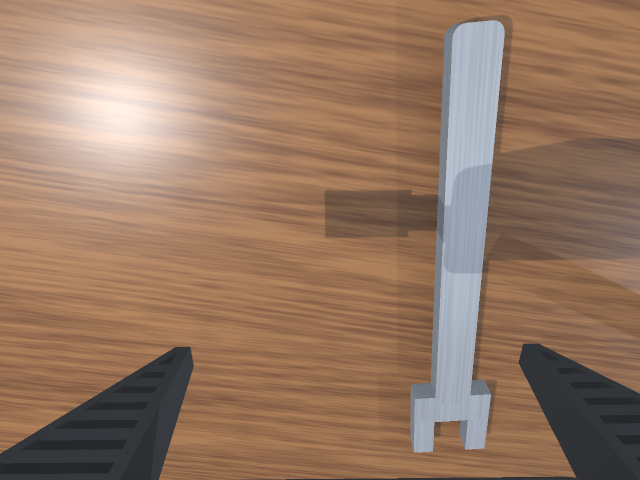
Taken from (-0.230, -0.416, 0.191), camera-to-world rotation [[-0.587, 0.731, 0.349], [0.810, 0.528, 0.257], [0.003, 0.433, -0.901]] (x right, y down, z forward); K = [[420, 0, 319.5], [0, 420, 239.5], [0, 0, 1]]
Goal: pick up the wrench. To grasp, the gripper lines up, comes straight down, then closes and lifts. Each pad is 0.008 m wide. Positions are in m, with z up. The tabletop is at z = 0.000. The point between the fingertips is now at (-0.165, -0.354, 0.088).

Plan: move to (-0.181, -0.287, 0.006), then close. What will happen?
It's held firmly, and lifts cleanly.
